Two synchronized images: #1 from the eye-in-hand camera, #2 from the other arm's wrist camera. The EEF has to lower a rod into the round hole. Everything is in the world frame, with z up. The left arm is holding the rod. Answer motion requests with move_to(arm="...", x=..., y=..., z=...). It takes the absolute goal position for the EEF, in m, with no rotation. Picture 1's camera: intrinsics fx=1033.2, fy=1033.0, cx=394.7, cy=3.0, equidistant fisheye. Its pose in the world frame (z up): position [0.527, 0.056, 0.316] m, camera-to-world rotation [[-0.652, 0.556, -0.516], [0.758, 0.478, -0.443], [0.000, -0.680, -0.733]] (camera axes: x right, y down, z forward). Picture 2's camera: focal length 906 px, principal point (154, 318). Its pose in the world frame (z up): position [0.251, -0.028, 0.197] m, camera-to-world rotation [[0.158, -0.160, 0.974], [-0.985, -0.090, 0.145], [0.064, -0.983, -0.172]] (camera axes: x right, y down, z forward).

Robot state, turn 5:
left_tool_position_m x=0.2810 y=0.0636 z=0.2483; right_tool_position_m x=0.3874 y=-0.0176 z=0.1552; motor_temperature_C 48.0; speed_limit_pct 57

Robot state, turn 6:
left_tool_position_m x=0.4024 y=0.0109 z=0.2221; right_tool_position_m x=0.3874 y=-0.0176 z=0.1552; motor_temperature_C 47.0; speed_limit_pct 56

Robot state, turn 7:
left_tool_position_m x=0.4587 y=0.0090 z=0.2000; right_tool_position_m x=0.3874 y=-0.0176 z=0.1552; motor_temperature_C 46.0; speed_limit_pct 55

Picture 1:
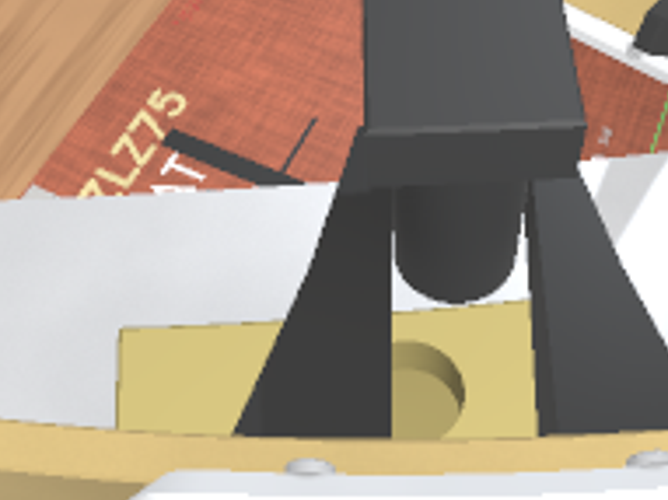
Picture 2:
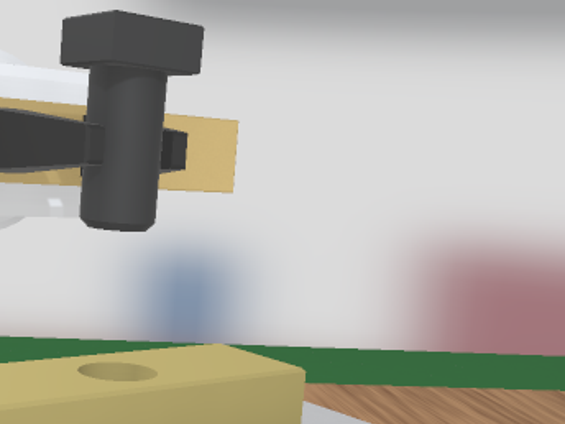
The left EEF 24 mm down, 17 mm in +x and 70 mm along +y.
move_to(arm="left", x=0.4757, y=0.0790, z=0.1760)
